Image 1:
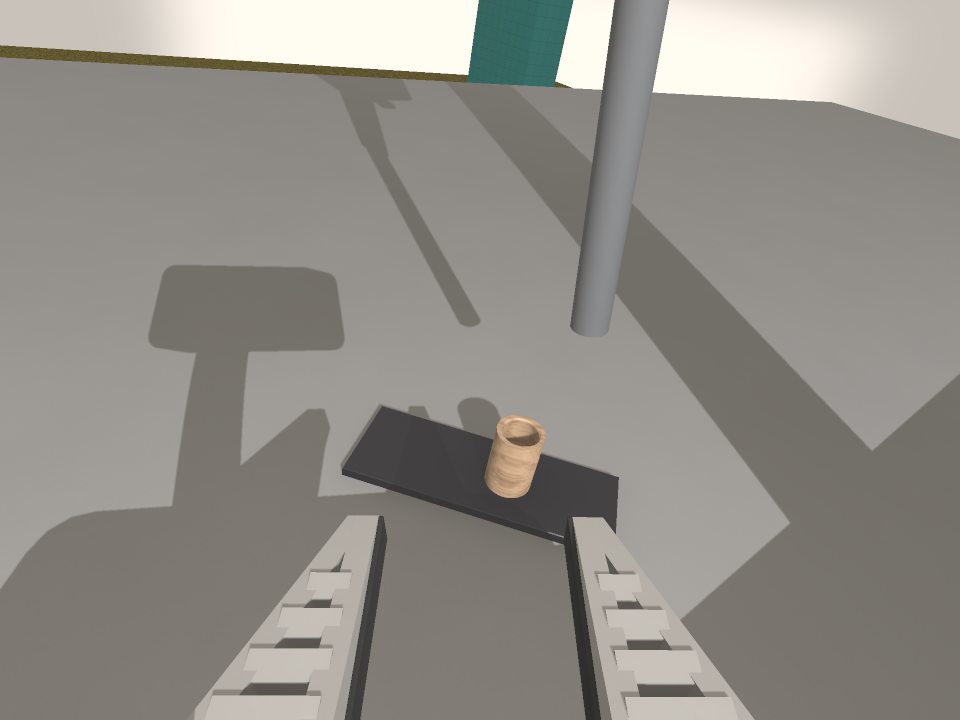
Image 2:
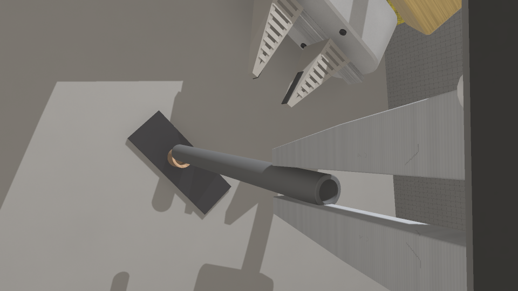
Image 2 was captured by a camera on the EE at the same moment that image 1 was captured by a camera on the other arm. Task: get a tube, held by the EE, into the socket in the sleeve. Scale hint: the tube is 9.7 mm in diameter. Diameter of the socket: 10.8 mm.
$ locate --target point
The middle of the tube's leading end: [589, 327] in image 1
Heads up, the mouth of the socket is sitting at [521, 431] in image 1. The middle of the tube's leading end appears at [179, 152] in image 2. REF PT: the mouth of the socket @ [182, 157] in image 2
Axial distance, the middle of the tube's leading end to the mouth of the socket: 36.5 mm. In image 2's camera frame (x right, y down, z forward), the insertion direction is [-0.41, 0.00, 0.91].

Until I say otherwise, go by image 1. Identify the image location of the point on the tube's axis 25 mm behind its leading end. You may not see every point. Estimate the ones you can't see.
[604, 234]
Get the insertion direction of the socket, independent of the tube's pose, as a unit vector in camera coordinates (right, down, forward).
[-0.17, 0.80, 0.57]
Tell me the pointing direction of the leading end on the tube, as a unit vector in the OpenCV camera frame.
[-0.03, 0.82, 0.57]
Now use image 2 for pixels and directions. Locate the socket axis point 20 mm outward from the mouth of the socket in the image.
[189, 158]
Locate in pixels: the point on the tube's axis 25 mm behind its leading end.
[194, 156]
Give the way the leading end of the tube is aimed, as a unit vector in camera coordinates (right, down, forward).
[-0.51, -0.08, 0.86]
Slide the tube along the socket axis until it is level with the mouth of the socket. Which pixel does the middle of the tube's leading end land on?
[168, 152]
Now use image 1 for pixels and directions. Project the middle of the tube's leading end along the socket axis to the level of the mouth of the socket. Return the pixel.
[554, 431]
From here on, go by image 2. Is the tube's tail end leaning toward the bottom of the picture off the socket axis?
yes
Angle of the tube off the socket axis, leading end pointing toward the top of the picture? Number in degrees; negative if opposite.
4.8
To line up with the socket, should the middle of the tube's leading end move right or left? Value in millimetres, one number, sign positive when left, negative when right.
-9.6
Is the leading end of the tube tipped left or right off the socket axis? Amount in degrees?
6.7° left
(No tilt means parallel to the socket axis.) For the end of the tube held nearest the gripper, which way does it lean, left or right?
right
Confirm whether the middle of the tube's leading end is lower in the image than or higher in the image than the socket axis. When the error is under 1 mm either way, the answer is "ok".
higher
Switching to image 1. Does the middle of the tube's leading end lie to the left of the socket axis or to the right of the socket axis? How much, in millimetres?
9.0 mm right
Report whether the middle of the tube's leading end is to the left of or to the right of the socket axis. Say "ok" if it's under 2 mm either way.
right
